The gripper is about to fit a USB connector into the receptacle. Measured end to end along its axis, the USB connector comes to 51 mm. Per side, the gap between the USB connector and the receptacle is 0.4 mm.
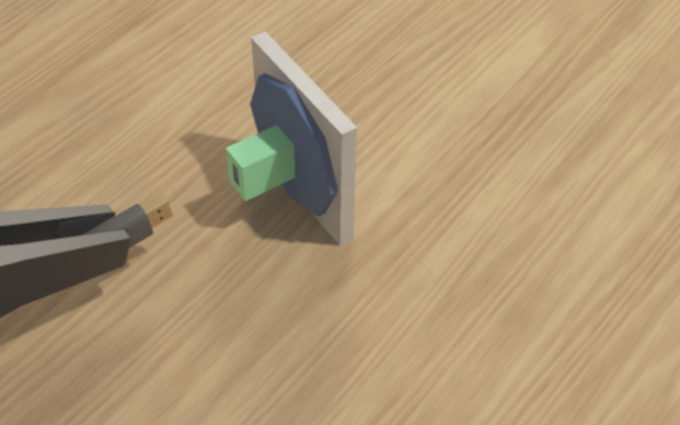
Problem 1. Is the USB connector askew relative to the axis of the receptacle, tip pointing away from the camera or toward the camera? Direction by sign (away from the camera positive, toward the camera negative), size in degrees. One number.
-3
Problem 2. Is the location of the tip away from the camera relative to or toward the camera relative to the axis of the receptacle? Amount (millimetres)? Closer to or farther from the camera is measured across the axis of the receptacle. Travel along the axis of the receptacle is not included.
0.2 mm toward
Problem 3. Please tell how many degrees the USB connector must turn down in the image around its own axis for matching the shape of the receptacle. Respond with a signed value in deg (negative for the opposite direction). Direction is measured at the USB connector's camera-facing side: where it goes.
-1
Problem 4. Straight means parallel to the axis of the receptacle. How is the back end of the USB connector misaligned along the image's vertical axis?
Tilted down
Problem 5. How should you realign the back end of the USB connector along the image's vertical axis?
Tilt it up
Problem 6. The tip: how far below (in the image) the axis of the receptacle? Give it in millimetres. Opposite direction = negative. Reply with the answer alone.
-0.2
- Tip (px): (168, 205)
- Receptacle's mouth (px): (235, 174)
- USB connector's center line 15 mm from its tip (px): (140, 221)
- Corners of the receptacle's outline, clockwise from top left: (232, 162), (237, 168), (239, 187), (234, 180)
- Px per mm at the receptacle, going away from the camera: 0.6
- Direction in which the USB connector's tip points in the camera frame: [0.81, -0.51, 0.30]
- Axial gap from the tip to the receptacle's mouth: 35.8 mm
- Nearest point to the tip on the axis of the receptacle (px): (168, 205)
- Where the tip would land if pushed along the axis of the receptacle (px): (235, 174)
